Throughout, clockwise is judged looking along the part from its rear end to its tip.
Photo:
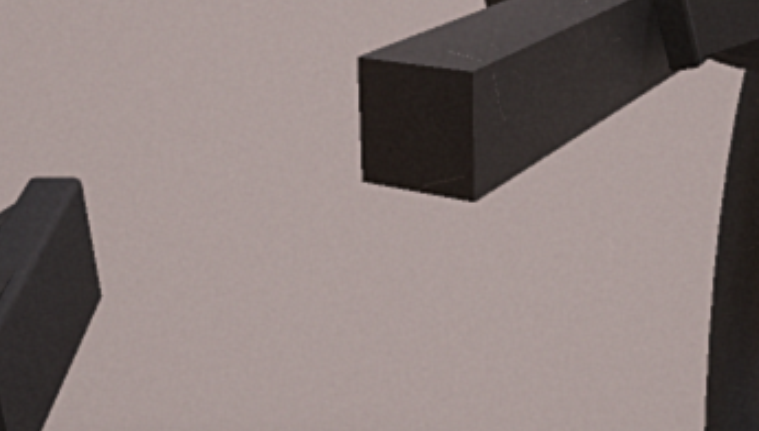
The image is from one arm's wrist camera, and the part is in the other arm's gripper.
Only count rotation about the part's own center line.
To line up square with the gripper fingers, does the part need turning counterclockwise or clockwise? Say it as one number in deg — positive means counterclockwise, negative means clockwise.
-14
